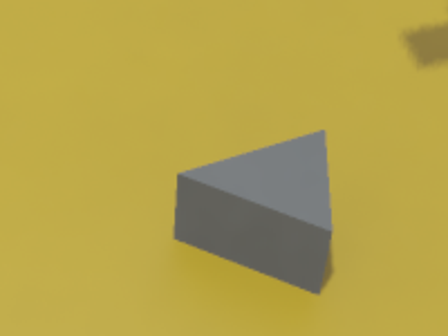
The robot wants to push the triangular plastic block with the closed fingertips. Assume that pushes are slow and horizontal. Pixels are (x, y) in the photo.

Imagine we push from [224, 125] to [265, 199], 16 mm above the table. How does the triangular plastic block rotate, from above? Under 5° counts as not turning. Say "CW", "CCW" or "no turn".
no turn
